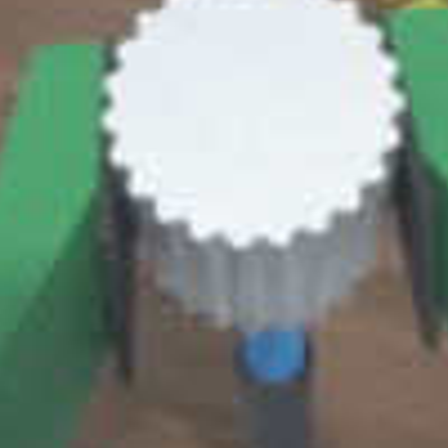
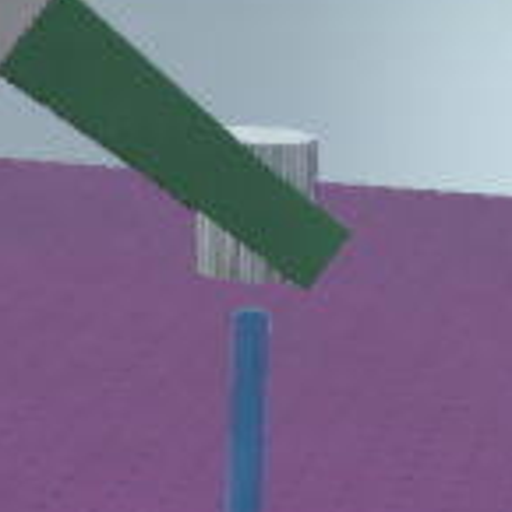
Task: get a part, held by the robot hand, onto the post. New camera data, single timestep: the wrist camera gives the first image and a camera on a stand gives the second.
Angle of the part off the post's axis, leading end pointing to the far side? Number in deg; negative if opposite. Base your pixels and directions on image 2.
0
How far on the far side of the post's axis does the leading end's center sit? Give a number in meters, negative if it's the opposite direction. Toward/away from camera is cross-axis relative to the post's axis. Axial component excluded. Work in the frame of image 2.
0.0000
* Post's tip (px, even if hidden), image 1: (264,234)
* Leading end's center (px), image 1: (262,209)
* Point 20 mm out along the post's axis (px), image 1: (256,149)
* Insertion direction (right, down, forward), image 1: [0.02, 0.45, 0.89]
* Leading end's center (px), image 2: (253,271)
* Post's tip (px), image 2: (251,309)
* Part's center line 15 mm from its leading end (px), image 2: (256,181)
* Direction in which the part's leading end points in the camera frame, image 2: [-0.06, 0.96, 0.27]
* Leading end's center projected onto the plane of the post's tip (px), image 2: (251,309)
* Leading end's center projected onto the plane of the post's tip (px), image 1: (264,234)
